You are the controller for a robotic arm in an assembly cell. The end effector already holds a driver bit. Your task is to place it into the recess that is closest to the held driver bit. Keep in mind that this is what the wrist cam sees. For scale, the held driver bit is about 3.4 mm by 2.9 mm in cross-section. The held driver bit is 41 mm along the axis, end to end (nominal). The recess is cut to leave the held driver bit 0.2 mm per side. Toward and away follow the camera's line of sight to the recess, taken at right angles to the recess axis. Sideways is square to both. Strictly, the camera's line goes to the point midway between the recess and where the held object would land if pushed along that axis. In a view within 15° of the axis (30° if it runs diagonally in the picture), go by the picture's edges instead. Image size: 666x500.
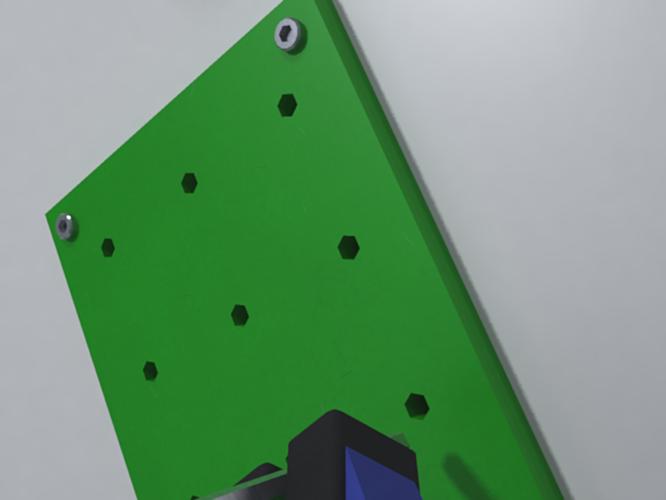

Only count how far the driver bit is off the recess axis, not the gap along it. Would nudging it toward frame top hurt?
No

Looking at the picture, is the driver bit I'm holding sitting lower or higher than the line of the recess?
lower

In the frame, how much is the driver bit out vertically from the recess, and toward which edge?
3.5 mm, toward the bottom edge

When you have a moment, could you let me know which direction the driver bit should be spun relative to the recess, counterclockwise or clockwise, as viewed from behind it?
Clockwise

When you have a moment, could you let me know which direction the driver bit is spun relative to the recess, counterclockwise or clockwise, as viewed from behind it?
Counterclockwise
